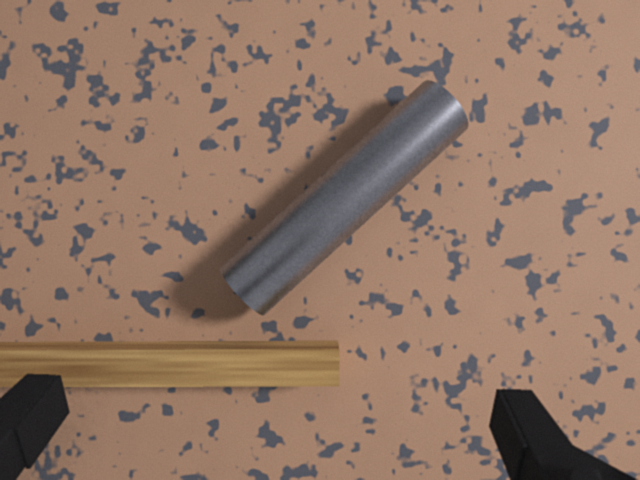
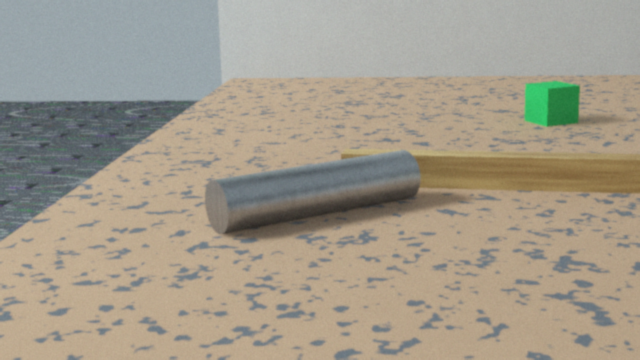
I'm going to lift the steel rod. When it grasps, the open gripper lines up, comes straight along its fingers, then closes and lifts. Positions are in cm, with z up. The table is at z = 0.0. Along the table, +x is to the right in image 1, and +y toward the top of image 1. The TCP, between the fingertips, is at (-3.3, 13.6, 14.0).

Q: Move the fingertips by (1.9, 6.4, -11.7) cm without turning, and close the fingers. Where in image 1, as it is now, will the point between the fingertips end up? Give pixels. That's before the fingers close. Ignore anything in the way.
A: (344, 187)

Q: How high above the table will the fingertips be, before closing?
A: 2.4 cm

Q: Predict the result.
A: It slips out of the fingers as they lift.
